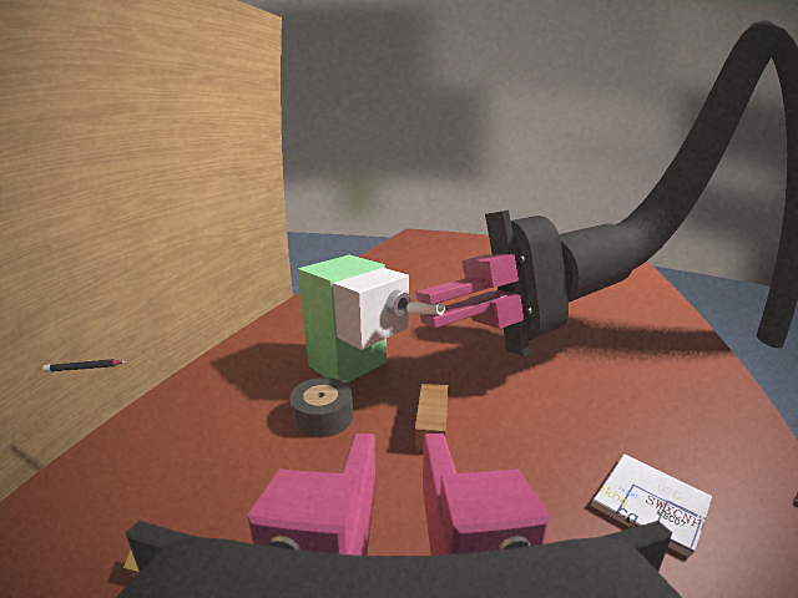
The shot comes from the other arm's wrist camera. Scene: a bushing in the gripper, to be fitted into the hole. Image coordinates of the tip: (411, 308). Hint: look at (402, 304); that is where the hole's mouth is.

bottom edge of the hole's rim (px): (400, 311)
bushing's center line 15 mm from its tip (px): (429, 308)
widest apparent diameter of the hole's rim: 14 px
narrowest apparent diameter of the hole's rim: 9 px
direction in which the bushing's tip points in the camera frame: [-0.69, 0.01, 0.72]
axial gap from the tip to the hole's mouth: 8.8 mm
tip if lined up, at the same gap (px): (412, 308)
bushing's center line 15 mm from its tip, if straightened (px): (429, 314)
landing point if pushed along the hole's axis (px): (400, 304)

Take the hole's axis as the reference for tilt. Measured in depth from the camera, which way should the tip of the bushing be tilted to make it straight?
Toward the camera

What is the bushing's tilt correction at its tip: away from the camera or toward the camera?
The tip needs 9° toward the camera.

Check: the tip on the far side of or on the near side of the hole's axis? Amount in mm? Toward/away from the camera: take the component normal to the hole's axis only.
near side, 1.6 mm

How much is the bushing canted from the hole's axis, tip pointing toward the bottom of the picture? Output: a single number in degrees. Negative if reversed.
13

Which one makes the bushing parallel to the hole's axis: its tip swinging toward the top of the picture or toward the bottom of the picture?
up
